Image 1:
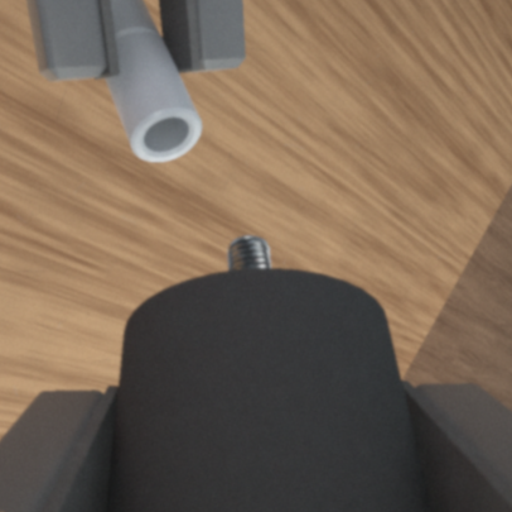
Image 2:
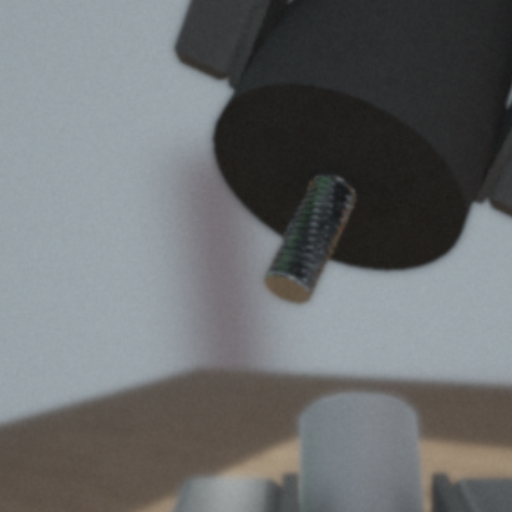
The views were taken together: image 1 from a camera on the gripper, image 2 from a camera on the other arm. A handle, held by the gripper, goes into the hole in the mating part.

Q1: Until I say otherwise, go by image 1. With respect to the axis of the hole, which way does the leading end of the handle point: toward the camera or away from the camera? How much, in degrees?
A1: Away, 14°
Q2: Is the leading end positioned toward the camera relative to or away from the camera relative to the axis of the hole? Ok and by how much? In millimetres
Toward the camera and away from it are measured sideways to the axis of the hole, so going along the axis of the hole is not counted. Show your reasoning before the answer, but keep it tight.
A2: Image 1: leading end at [248, 247], hole at [168, 138]
Image 2: leading end at [286, 290], hole at [357, 416]
Let g be the gap along the axis, d the offset away from image 1's camera, and s the offset to the right in image 1
s ≈ 4.1 mm
In image 1 it looks 18.0 mm out along the axis: 0.77 g + 0.63 d - 0.02 s = 18.0
In image 2 it looks 14.0 mm out along the axis: 0.91 g - 0.35 d + 0.21 s = 14.0
Solving: g = 17.3 mm, d = 7.5 mm
So: Away, 7.5 mm
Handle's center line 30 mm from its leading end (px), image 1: [262, 471]
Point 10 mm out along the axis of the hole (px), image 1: [191, 193]
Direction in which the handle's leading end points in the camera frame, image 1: [-0.01, -0.82, 0.58]
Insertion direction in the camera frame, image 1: [-0.36, -0.84, 0.40]
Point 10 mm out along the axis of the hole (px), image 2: [353, 323]
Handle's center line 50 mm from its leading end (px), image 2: [422, 5]
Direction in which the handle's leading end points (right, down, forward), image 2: [-0.37, 0.82, -0.44]
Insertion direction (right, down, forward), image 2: [0.00, 0.84, -0.55]
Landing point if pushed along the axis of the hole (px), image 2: [283, 436]
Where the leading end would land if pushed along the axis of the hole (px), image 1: [205, 155]
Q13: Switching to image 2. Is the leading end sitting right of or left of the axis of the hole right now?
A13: Left
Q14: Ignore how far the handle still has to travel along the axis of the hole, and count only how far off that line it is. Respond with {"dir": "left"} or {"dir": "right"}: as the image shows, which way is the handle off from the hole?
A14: {"dir": "left"}
